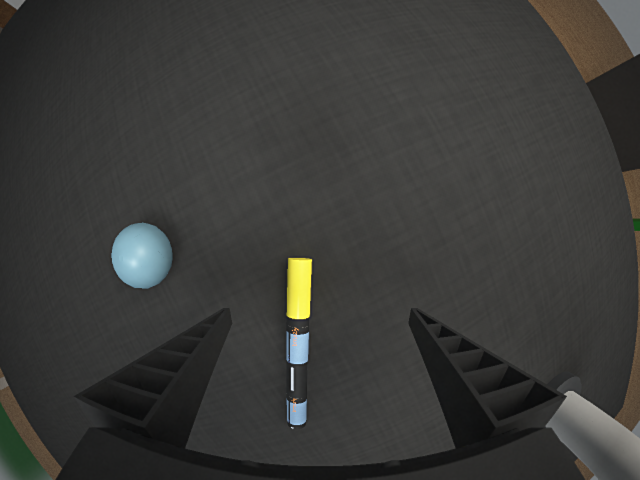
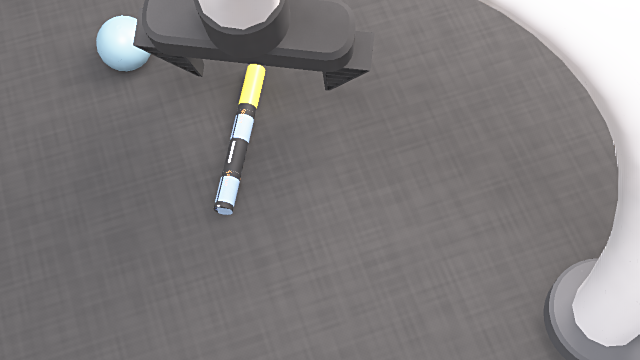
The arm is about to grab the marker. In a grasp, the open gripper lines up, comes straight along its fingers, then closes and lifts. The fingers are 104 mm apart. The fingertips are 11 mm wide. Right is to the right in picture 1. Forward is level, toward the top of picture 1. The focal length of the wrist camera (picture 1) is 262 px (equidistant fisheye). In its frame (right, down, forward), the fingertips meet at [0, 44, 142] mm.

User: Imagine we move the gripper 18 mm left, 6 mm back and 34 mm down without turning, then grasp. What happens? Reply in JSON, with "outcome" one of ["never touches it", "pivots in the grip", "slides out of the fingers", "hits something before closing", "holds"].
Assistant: {"outcome": "holds"}
